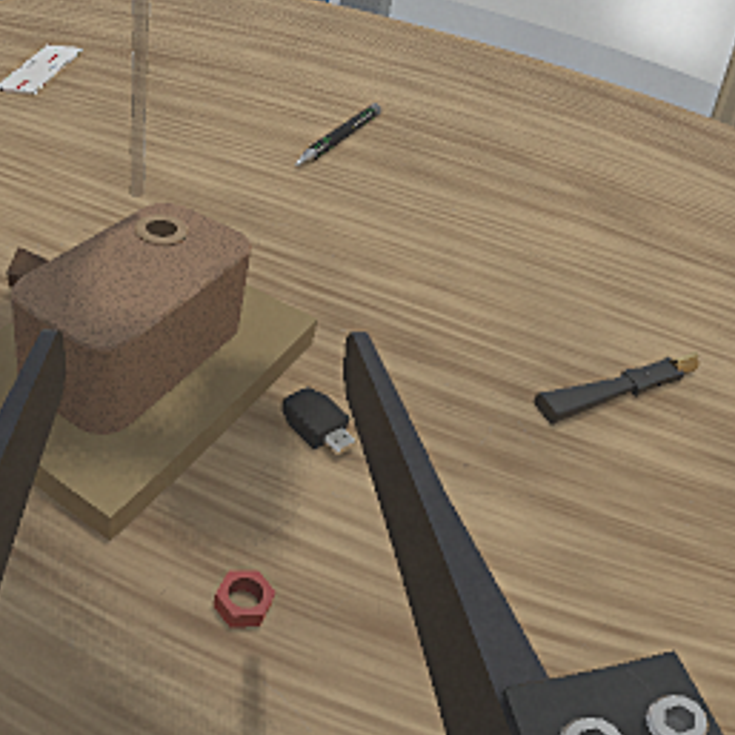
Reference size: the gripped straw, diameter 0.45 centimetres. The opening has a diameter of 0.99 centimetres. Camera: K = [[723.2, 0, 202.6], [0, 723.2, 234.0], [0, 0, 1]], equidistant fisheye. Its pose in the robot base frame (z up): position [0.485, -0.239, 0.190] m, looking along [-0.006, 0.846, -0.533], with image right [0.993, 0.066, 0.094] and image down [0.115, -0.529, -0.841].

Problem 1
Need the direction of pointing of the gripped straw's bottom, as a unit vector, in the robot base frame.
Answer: [0.03, 0.04, -1.00]
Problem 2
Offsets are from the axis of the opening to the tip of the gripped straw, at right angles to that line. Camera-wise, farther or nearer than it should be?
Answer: Farther
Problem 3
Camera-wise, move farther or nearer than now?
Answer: Nearer
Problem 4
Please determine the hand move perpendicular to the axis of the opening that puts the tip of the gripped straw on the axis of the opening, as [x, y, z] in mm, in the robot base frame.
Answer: [9.1, -7.3, 0.0]
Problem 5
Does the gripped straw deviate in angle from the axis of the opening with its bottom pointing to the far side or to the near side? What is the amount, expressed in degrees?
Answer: 2° to the far side
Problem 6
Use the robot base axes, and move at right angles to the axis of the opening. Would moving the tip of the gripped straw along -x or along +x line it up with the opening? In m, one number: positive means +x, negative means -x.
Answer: +0.0091
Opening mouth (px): (161, 228)
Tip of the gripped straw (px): (137, 193)
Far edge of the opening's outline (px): (161, 219)
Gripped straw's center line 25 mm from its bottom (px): (138, 121)
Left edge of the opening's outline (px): (145, 227)
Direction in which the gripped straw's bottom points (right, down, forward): [-0.06, 0.82, 0.57]
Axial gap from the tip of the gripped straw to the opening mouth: 0.0073 m
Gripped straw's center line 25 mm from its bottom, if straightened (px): (141, 120)
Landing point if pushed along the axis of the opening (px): (136, 213)
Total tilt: 3°
